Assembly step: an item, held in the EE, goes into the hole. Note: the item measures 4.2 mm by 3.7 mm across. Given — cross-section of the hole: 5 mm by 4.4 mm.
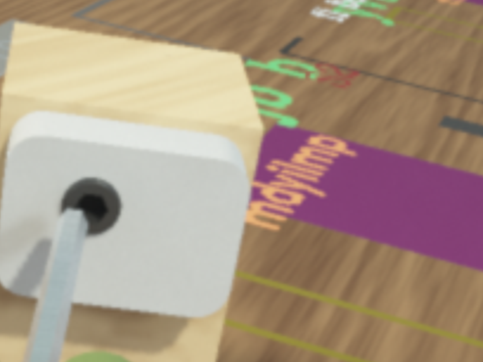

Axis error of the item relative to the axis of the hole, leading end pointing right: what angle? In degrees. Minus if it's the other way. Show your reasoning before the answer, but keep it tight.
Leading end at [73, 221]
30 mm back along its center line: [48, 328]
If it were straight, that would be at [70, 317]
The difference has a component of 21.6 px left
At about 8.28 px/mm, that's 21.6 / 8.28 = 2.6 mm
Its tail end leans asin(2.6 / 30) = 5° that way, so its leading end points right
=> +5
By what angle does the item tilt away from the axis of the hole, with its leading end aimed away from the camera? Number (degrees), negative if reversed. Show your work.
Leading end at [73, 221]
30 mm back along its center line: [48, 328]
If it were straight, that would be at [70, 317]
The difference has a component of 11.7 px farther from the camera
At about 7.39 px/mm, that's 11.7 / 7.39 = 1.6 mm
Its tail end leans asin(1.6 / 30) = 3° that way, so its leading end points closer to the camera
=> -3
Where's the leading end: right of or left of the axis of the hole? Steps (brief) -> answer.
Leading end at [73, 221], hole at [91, 208]
Gap along the axis ≈ 5.0 mm
Pushed straight in, it lands at [73, 207]
Its miss has a component of 17.8 px left
Scale that way ≈ 7.02 px/mm
Offset = 17.8 / 7.02 = 2.5 mm
=> Left
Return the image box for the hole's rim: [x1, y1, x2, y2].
[74, 193, 108, 223]
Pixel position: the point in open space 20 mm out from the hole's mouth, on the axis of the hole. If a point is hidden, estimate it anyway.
[91, 267]
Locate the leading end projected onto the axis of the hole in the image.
[91, 222]
